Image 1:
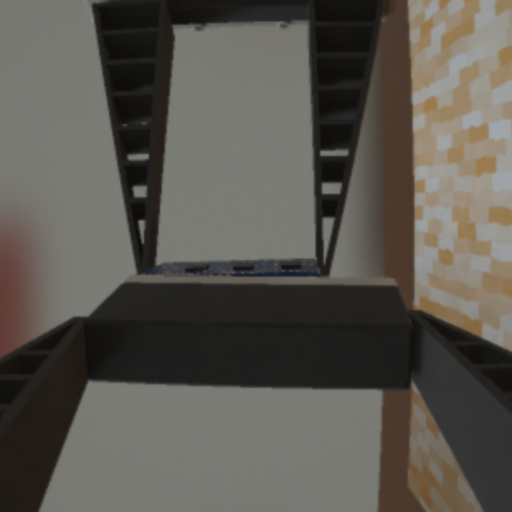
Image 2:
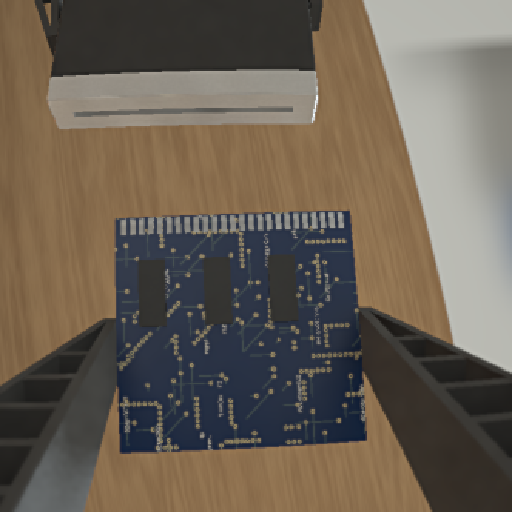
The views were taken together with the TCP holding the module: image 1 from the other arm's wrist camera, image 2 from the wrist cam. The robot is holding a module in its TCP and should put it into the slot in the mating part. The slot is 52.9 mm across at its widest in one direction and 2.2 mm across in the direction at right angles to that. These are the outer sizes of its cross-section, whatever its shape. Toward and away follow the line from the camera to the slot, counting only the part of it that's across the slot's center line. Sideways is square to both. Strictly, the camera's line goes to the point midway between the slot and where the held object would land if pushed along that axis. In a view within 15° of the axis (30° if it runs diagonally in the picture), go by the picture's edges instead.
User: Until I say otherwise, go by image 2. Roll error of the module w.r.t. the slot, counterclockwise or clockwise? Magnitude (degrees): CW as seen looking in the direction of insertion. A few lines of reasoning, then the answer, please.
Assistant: Across its leading end, its midline runs from (117, 219) to (346, 211)
Matched to the slot, that would run from (118, 220) to (347, 209)
So it's rolled about 2° clockwise
So: Clockwise, 2 deg
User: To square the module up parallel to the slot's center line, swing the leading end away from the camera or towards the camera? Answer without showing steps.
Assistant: Away
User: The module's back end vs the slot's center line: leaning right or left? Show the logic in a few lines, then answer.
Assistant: Leading end at (233, 214)
50 mm back along its center line: (244, 443)
If it were straight, that would be at (235, 442)
The difference has a component of 10.3 px right
At about 4.88 px/mm, that's 10.3 / 4.88 = 2.1 mm
Its back end leans asin(2.1 / 50) = 2° that way, so its leading end points left
So: Right
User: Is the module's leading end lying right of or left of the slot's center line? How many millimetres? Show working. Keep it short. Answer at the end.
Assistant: Leading end at (233, 214), slot at (182, 110)
Gap along the axis ≈ 27.7 mm
Pushed straight in, it lands at (231, 111)
Its miss has a component of 49.6 px right
Scale that way ≈ 4.19 px/mm
Offset = 49.6 / 4.19 = 11.8 mm
So: Right, 11.8 mm
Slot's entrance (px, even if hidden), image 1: (260, 303)
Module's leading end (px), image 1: (225, 276)
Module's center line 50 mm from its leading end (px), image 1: (238, 262)
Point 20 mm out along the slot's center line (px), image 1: (266, 282)
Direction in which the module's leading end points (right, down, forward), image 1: [-0.09, 0.08, -0.99]
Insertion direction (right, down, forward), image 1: [-0.13, 0.23, -0.97]
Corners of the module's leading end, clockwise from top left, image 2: (117, 218), (347, 210), (345, 212), (118, 220)
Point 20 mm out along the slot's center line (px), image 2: (180, 183)
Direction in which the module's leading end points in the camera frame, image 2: [-0.05, -0.98, 0.19]
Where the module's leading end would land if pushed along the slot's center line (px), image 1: (211, 304)
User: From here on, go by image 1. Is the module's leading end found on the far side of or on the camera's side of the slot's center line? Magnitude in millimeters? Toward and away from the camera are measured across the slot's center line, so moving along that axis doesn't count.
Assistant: Far side, 4.8 mm
